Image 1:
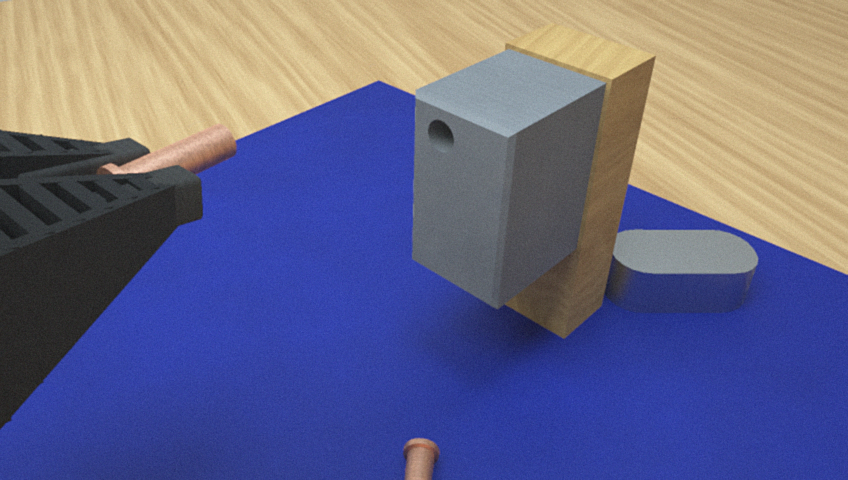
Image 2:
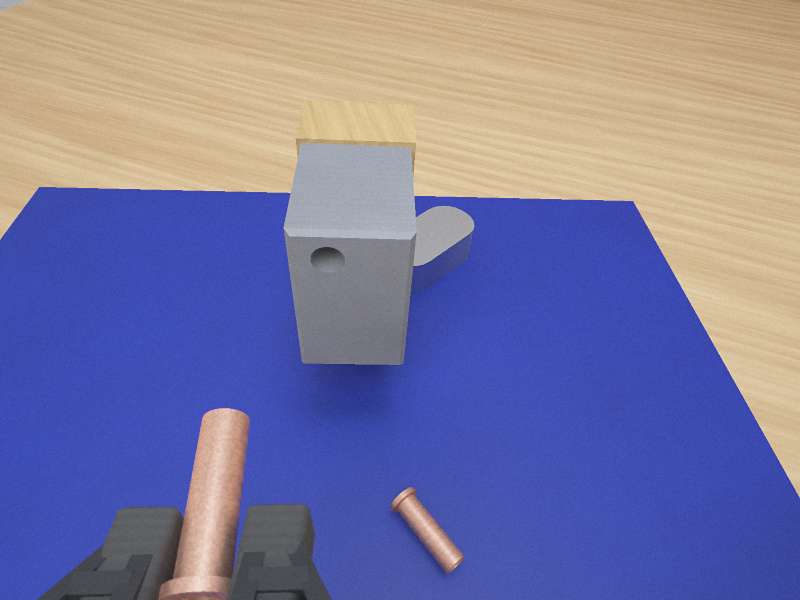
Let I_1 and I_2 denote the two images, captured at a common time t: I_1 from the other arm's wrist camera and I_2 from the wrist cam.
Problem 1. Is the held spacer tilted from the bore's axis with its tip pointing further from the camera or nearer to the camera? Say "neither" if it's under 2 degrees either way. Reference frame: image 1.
Further
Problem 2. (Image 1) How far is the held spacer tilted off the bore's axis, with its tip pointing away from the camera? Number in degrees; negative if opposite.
3
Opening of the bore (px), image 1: (440, 136)
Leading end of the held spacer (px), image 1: (224, 140)
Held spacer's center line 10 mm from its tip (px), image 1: (190, 156)
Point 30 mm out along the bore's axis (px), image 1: (366, 173)
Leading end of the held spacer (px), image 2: (226, 420)
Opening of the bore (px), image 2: (327, 260)
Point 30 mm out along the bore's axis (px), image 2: (319, 340)
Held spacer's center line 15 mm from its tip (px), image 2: (214, 501)
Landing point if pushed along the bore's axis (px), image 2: (275, 209)
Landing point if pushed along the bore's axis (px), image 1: (409, 65)
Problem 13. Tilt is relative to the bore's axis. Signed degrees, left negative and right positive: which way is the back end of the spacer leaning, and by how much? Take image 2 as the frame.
+4°
